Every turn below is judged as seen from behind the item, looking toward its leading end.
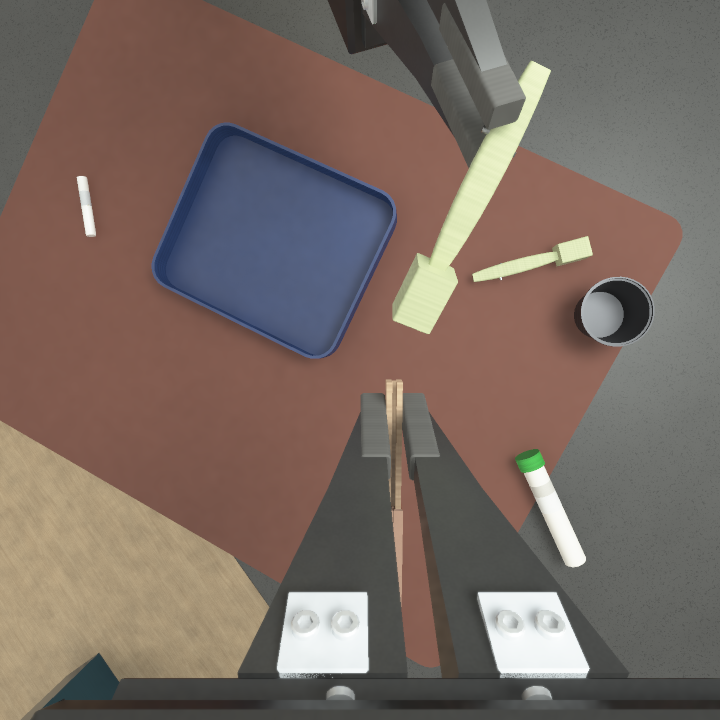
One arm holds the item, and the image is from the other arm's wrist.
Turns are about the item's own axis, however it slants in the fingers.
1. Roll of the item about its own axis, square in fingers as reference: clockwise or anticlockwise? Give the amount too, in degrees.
20 degrees anticlockwise
